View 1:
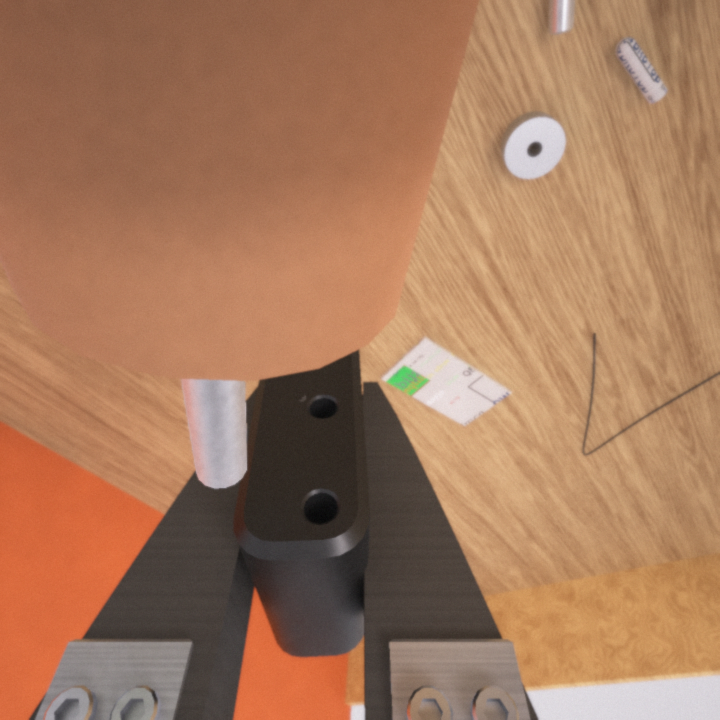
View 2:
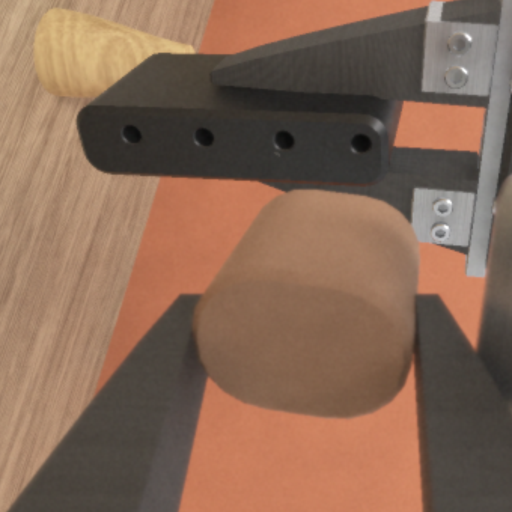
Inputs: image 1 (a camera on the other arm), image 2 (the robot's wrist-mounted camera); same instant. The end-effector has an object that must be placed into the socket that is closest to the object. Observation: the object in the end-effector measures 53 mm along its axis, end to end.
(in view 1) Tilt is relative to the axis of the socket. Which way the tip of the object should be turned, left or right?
It should be turned to the right.
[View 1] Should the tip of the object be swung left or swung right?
It should be swung right.
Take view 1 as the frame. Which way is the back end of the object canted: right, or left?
It's canted right.
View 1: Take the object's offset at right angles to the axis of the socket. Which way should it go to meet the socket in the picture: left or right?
Right
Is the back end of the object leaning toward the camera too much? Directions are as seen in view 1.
Yes
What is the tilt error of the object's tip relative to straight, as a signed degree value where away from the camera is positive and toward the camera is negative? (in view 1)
+3°
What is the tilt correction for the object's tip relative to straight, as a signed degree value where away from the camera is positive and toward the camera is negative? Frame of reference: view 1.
-3°
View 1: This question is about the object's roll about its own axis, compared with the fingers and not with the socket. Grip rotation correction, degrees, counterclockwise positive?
+6°
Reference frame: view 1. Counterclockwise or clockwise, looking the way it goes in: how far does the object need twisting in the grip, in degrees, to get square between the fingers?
counterclockwise, 6 degrees
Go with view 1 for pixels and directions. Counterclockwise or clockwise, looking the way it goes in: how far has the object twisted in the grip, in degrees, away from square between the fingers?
clockwise, 6 degrees
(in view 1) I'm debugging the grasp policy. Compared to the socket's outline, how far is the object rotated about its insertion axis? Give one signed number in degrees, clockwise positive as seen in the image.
5°
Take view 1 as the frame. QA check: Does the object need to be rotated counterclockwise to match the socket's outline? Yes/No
Yes
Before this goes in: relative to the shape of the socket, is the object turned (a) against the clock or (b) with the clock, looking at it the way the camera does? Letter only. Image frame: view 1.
b
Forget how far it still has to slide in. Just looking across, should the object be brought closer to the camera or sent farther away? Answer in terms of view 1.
farther away
